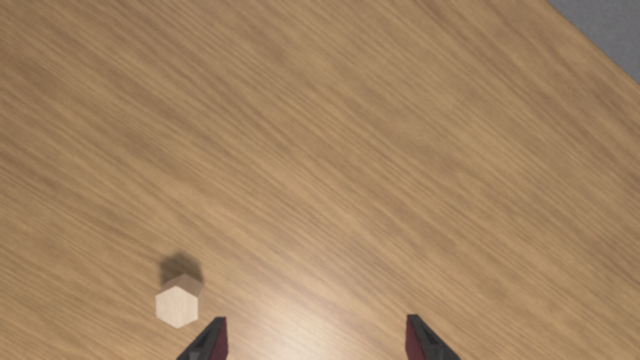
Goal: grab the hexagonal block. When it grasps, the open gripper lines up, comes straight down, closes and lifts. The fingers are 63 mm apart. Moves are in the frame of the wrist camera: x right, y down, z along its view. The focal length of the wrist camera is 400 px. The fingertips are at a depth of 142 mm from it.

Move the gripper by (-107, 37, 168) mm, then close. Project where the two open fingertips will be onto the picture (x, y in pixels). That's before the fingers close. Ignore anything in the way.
(138, 299) and (220, 298)

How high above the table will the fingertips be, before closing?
12 mm

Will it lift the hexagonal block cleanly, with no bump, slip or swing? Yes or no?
Yes

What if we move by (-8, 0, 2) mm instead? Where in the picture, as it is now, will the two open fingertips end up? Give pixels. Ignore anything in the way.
(207, 331) and (382, 329)

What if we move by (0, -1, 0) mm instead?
(227, 330) and (405, 328)
